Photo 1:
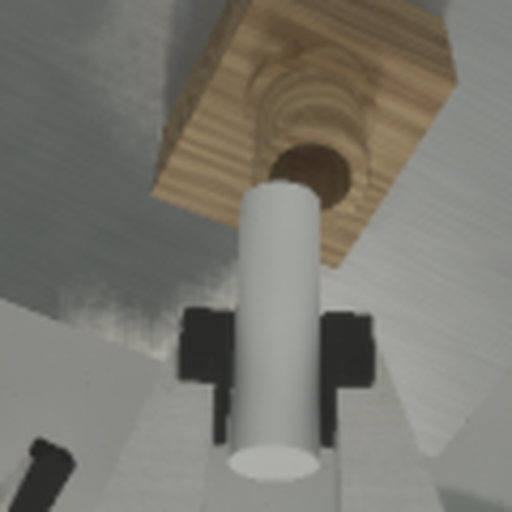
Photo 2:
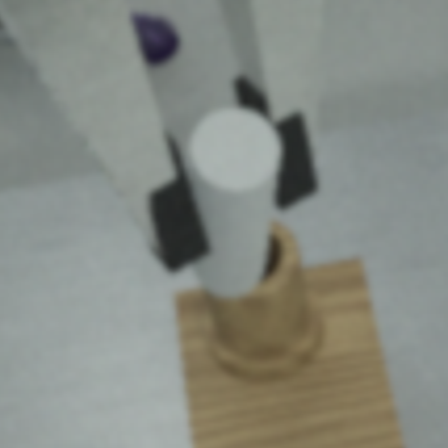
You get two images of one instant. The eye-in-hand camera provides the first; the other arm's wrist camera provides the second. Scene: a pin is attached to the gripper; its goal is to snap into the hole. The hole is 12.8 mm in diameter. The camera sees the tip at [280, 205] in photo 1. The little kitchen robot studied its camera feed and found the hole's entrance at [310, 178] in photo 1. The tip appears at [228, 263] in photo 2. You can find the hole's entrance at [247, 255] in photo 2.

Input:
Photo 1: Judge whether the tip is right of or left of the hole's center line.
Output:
Left
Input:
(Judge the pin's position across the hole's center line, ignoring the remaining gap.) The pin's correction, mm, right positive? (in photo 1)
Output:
4.6 mm
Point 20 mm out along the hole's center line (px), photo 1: [311, 258]
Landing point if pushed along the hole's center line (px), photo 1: [281, 190]
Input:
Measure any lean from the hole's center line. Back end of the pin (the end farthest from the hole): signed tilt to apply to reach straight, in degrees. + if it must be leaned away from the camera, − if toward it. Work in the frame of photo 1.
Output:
-20°
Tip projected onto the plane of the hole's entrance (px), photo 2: [232, 277]
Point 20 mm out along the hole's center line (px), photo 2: [227, 177]
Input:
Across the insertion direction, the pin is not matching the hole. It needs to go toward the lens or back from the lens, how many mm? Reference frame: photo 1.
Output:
Toward the lens, 2.3 mm.
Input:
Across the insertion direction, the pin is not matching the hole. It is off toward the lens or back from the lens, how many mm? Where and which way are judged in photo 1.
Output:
Back from the lens, 2.3 mm.
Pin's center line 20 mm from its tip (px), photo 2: [231, 215]
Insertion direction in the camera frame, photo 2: [0.07, 0.50, 0.86]
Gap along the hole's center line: 3.9 mm
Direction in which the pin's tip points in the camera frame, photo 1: [0.03, -0.78, 0.62]
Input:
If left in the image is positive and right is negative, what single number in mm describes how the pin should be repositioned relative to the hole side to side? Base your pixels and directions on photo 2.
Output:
-3.4 mm
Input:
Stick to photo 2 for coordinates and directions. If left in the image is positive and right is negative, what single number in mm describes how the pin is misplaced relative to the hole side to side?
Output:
+3.4 mm
